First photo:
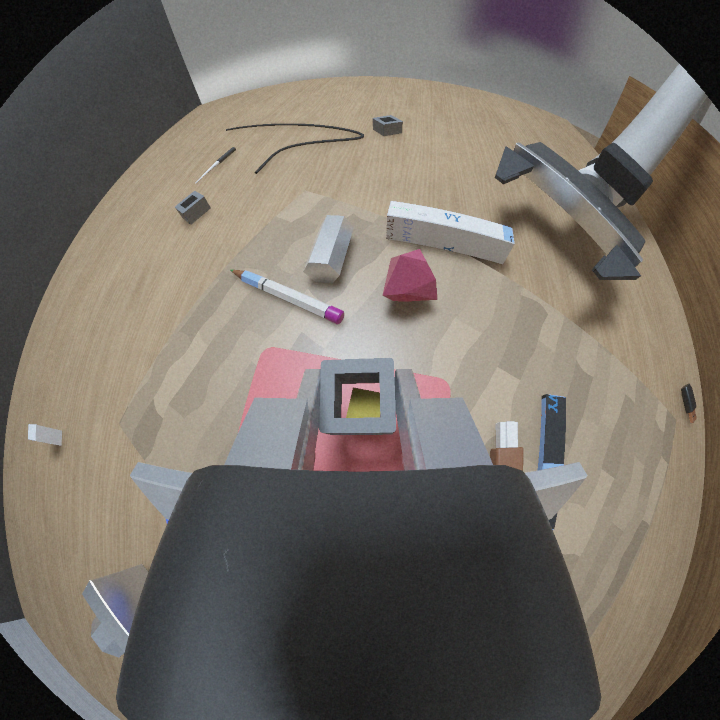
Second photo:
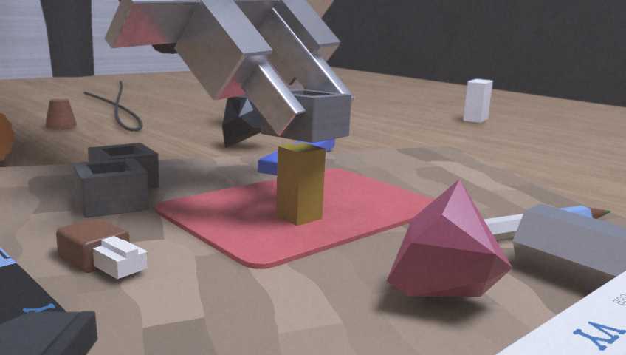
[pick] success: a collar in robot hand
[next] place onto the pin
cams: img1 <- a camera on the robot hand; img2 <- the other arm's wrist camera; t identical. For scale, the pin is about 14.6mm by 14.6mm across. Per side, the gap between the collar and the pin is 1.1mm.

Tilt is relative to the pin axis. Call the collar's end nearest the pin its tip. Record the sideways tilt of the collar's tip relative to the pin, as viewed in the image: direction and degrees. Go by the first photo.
Right, 3°

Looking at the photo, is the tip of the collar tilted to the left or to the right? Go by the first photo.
To the right.

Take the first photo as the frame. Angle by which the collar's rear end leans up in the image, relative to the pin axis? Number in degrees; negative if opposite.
-1

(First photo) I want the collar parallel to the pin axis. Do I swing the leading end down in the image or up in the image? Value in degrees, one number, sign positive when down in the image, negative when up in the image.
1

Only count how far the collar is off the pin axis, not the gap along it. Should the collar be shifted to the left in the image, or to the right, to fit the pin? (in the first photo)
It should be shifted to the right.

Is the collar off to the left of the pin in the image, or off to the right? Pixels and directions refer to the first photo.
It's off to the left.

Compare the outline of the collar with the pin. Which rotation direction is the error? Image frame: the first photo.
Counterclockwise

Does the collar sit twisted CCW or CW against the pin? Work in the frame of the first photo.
It sits twisted 12° CCW.
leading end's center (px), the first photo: (361, 402)
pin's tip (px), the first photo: (365, 405)
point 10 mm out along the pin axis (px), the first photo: (364, 401)
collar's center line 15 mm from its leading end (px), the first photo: (357, 396)
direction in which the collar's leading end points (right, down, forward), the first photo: [0.10, 0.27, 0.96]
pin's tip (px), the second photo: (301, 147)
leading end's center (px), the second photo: (305, 135)
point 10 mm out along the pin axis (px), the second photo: (302, 124)
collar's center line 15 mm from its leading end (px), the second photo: (307, 99)
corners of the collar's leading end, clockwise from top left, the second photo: (259, 133), (299, 127), (350, 136), (312, 143)
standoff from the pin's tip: 5 mm
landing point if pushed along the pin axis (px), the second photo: (304, 146)
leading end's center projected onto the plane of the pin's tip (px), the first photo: (361, 404)

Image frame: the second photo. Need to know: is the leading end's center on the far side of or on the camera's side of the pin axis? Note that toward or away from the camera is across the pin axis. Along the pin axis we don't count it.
far side
